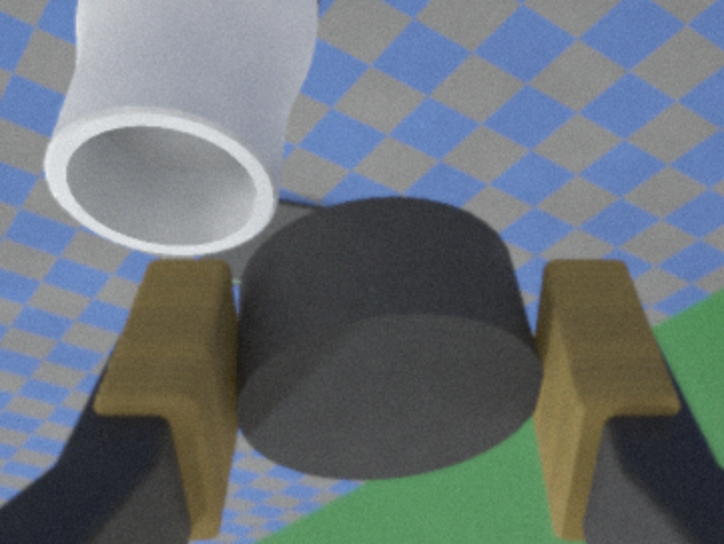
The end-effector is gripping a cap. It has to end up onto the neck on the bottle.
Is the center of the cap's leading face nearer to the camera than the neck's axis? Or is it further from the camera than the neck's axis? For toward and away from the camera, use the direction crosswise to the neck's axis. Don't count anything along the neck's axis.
further
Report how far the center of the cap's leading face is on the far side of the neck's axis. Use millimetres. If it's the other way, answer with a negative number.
+1
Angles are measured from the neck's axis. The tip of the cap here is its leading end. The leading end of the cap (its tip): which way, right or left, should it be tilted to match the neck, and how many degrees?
Right, 5°
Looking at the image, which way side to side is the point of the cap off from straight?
Left
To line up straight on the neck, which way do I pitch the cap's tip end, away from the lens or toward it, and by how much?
Toward the lens, 6°
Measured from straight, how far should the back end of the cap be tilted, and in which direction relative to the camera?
6°, away from the camera
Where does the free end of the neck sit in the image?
x=163, y=191
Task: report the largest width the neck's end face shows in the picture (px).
227 px
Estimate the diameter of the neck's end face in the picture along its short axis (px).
136 px
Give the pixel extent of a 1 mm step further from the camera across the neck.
5.7
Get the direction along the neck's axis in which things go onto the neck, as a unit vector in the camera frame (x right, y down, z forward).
[0.00, -0.76, 0.65]
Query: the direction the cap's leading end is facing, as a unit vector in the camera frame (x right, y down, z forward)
[-0.11, -0.70, 0.71]
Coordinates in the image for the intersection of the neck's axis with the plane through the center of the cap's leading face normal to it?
x=147, y=260
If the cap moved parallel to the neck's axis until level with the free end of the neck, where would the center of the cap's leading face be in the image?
x=378, y=222
